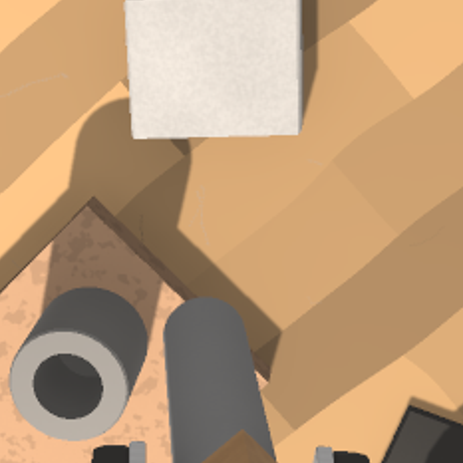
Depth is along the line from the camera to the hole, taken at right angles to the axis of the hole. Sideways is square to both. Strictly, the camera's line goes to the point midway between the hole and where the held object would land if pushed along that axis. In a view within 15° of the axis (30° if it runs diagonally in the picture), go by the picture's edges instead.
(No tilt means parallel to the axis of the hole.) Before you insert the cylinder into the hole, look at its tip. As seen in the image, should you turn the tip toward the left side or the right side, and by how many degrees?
The right side, 8.8 degrees

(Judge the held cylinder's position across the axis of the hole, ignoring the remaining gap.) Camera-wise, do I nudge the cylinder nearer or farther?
farther

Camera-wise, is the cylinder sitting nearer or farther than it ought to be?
nearer

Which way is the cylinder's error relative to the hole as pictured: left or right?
Right

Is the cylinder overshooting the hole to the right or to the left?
right

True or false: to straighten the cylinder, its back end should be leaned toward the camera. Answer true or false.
false

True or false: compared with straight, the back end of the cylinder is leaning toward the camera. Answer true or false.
true
